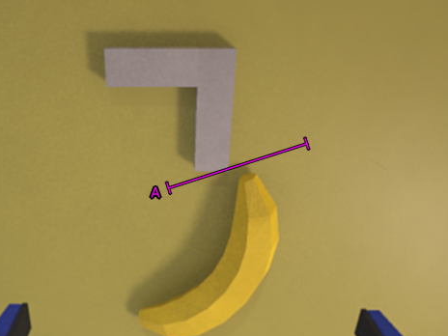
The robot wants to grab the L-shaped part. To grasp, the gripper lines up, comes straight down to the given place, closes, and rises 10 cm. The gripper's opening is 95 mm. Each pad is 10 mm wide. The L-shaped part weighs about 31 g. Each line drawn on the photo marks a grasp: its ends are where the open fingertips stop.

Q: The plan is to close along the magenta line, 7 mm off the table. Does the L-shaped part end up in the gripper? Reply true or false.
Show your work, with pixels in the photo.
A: Open fingertips: (168, 188) and (306, 143)
Way in: clear.
The fingers overlap it by 5 mm from their tips.
They only catch its edge, so the first finger pushes it aside.
Answer: false
